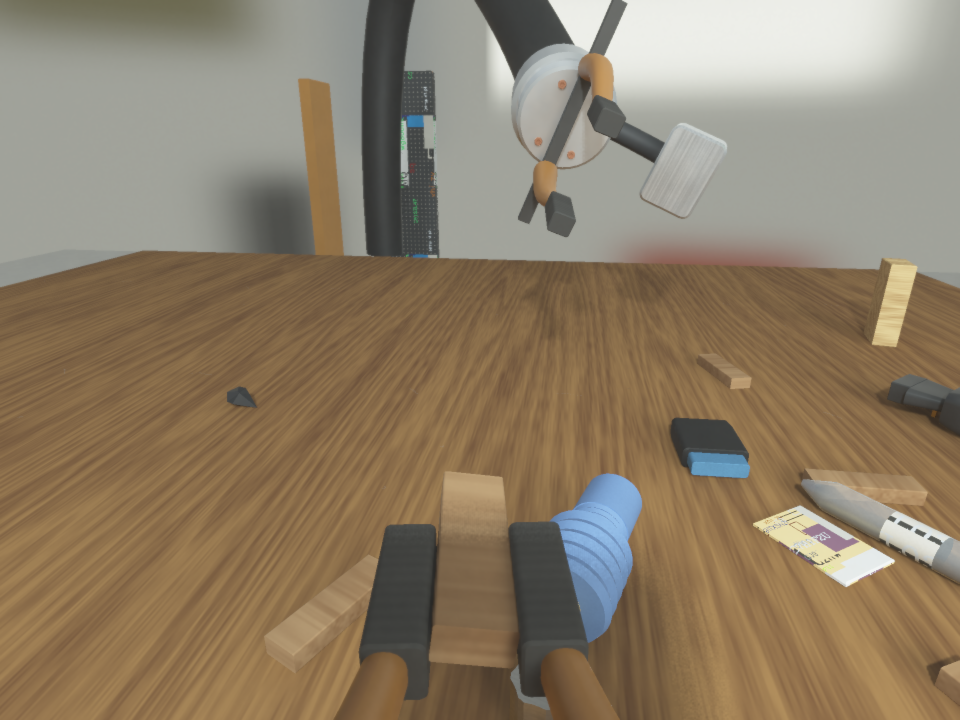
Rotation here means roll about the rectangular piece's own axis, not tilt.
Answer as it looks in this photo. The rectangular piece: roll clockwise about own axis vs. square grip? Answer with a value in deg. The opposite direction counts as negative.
8
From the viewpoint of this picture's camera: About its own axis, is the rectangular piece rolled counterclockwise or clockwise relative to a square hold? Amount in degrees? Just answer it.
Clockwise, 8 degrees
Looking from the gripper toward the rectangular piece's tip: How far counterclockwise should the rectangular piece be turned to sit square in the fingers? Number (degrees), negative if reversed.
8
